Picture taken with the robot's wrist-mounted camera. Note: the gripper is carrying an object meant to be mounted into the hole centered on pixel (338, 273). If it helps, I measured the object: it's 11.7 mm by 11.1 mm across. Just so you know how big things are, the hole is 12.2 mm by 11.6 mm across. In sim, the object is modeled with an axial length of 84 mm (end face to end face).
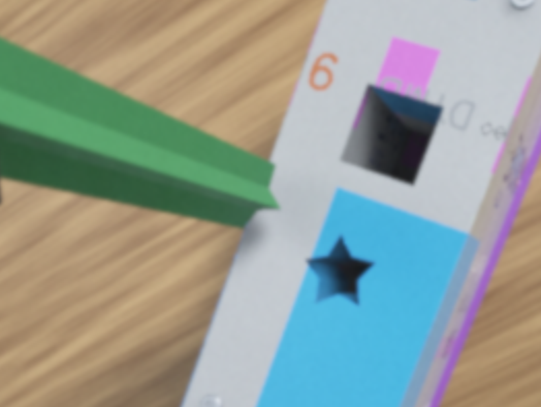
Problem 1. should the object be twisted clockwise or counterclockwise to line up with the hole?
clockwise
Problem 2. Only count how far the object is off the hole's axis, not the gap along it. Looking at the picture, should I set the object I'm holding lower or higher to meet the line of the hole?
lower
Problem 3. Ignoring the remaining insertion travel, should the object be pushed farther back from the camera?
No.
